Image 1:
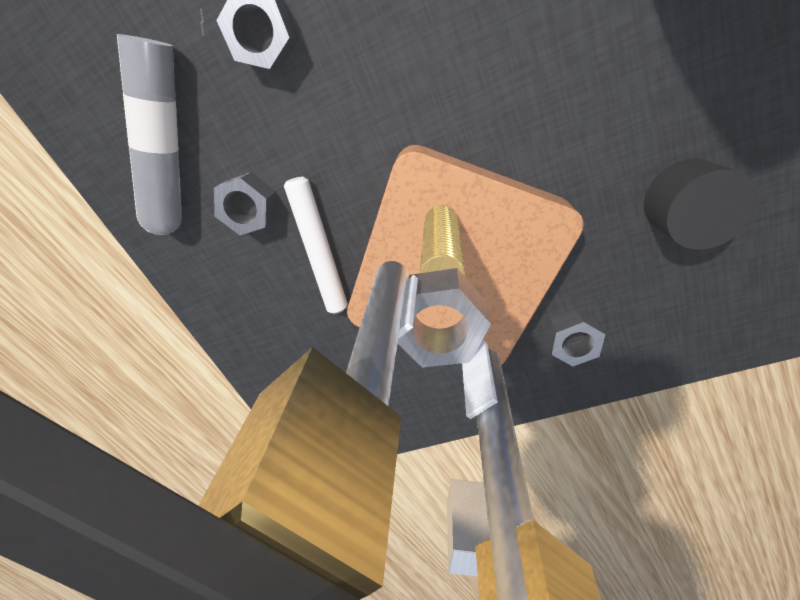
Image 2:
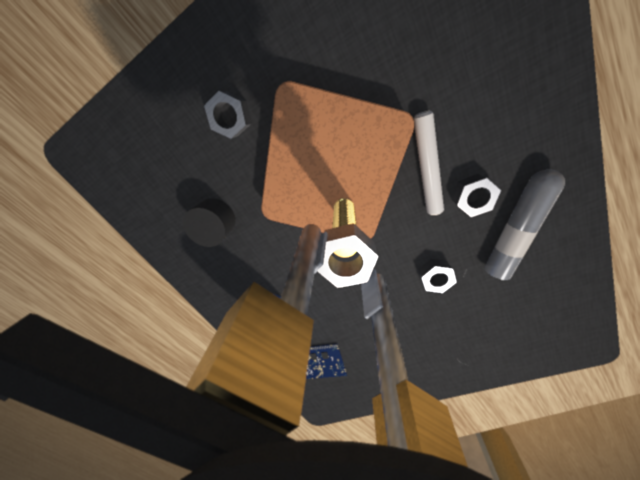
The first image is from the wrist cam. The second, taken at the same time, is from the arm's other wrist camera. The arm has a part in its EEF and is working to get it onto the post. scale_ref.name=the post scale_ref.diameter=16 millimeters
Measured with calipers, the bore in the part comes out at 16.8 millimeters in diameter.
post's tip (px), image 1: (442, 276)
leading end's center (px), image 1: (439, 306)
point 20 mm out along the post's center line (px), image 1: (442, 306)
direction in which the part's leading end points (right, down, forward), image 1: [0.08, -0.48, 0.88]
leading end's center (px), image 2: (345, 248)
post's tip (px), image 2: (344, 245)
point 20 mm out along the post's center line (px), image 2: (344, 266)
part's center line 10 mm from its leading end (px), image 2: (345, 258)
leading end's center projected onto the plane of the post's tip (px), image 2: (345, 237)
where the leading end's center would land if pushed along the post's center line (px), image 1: (439, 289)
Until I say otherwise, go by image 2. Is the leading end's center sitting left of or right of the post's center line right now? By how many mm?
right, 0.5 mm
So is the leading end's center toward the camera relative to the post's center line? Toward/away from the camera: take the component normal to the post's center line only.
yes
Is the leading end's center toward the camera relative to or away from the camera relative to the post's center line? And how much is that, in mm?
toward, 5.2 mm
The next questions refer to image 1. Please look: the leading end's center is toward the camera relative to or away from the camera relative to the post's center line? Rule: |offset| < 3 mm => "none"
away
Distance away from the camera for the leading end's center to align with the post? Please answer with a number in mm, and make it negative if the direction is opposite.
-5.1
